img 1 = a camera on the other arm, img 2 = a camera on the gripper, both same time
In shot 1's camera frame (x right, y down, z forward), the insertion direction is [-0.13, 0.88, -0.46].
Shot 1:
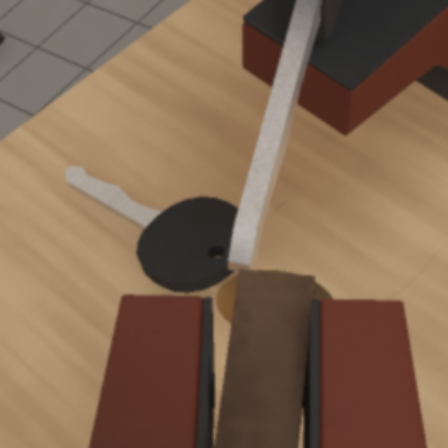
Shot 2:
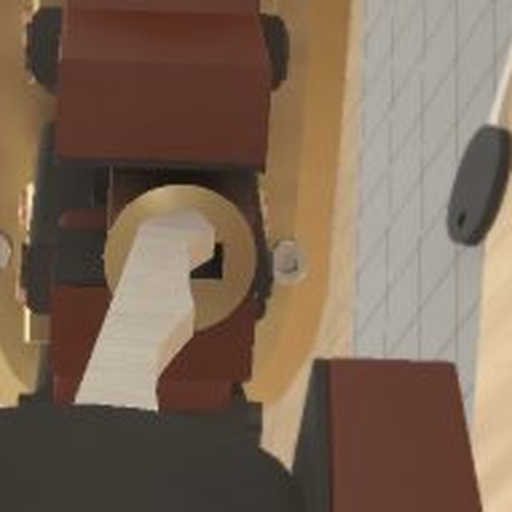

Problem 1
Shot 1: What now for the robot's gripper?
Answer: Swing the held key's back end 7 degrees to the left and 9 degrees away from the viewer, pivoting on its tip. Shift the held key 4.2 mm to the right. Then push it straight in.
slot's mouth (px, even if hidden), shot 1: [275, 306]
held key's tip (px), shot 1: [239, 267]
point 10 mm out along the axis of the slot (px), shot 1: [285, 226]
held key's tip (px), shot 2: [185, 224]
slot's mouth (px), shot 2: [179, 259]
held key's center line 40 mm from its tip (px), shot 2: [101, 481]
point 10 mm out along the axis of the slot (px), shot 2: [183, 299]
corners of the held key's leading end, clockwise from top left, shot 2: [174, 209], [198, 211], [196, 238], [173, 236]
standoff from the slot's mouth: 4.4 mm
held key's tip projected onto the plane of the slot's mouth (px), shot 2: [184, 208]
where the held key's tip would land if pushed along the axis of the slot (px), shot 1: [234, 302]

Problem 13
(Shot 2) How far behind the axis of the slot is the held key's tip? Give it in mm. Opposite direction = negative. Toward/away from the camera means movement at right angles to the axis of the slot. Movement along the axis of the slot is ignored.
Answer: -4.2

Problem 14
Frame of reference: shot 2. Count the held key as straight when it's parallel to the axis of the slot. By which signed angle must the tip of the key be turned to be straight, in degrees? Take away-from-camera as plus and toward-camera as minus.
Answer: +6°

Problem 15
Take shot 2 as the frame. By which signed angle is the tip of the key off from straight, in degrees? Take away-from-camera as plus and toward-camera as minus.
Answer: -6°
